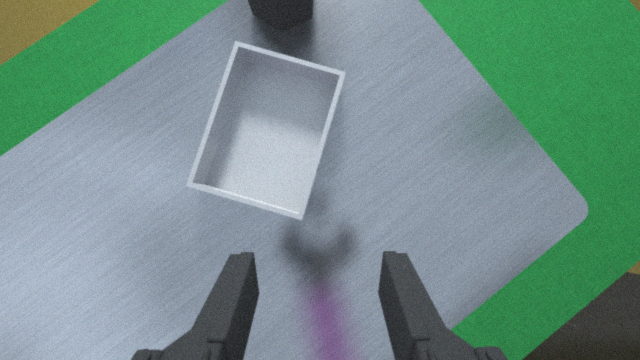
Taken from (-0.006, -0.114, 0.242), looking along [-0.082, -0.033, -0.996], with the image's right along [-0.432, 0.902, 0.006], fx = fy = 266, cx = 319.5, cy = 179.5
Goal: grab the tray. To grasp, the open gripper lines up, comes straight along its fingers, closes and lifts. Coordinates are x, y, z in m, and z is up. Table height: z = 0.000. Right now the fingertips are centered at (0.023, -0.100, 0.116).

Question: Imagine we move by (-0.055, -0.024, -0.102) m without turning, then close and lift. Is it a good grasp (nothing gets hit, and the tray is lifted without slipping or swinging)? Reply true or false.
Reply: true

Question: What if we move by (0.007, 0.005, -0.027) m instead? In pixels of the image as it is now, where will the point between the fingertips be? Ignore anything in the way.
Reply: (321, 275)

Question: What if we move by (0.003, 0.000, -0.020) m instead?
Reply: (316, 268)

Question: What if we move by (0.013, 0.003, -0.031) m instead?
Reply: (313, 281)

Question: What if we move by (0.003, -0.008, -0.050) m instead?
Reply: (306, 251)

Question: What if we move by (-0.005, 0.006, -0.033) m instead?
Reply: (331, 255)

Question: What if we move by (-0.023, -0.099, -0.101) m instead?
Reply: (226, 166)

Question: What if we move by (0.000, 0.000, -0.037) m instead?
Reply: (318, 257)

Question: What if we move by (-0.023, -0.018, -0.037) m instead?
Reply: (308, 209)
